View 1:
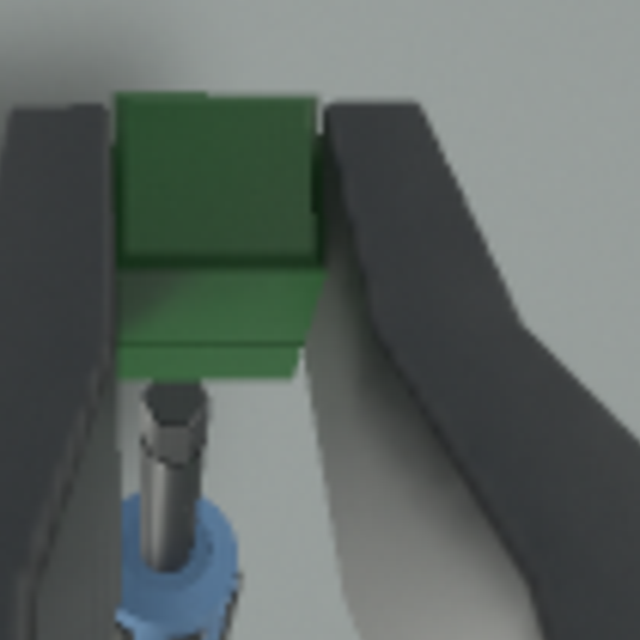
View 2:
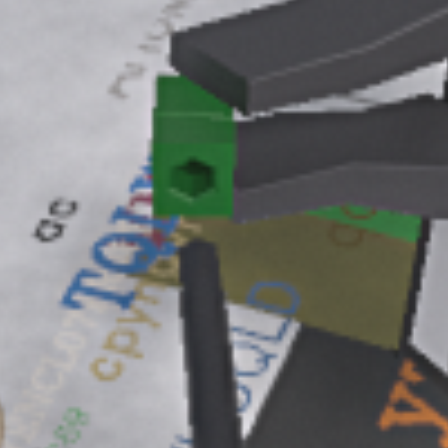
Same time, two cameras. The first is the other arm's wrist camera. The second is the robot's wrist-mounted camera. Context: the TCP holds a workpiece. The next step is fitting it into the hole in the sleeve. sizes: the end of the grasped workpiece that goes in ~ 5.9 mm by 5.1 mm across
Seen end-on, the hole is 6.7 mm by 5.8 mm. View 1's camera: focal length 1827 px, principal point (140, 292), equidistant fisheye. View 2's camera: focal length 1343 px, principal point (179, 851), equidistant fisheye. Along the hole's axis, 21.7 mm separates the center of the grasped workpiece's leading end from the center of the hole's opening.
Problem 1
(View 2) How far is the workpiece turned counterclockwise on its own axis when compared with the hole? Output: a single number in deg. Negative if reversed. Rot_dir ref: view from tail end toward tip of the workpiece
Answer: +5

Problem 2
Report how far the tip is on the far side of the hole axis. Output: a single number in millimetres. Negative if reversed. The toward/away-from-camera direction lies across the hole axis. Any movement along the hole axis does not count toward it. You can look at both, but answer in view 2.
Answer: -1

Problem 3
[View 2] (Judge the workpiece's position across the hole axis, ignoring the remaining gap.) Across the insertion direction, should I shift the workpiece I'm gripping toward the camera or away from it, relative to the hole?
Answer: I should shift it away from the camera.

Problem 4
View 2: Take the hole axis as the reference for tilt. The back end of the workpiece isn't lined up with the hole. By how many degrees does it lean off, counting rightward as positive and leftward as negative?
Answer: +4°

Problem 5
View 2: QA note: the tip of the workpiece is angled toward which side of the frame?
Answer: Left

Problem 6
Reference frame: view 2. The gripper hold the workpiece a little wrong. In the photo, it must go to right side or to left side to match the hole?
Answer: Left side

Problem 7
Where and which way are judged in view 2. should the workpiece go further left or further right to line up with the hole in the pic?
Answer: further left
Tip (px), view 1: (176, 396)
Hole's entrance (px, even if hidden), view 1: (203, 303)
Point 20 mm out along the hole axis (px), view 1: (193, 380)
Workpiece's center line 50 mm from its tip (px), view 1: (166, 549)
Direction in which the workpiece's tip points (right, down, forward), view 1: [0.00, -0.39, -0.92]
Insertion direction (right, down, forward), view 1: [0.01, -0.33, -0.95]
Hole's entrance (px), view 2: (192, 180)
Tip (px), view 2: (197, 254)
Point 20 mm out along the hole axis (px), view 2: (190, 255)
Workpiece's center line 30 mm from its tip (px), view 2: (212, 397)
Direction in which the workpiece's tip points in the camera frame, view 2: [-0.05, -0.86, 0.51]
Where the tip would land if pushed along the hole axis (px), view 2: (198, 172)
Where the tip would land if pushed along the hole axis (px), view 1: (184, 315)

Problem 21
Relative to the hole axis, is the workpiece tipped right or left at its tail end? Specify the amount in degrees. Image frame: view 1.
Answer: Right, 1°
